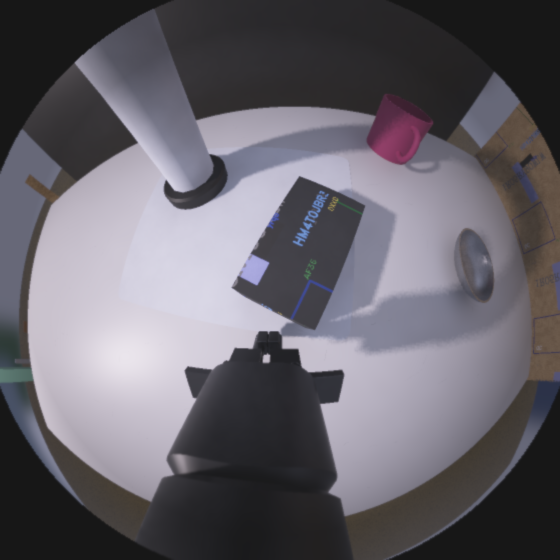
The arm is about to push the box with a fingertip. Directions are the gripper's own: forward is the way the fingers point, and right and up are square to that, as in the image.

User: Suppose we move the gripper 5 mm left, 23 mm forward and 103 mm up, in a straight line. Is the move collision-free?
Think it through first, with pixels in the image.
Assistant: Path of the gripper's tip: (268, 337) to (263, 220)
Height above the table: 15 mm to 32 mm
After 16 mm, a finger hits the box at (277, 313).
Answer: No
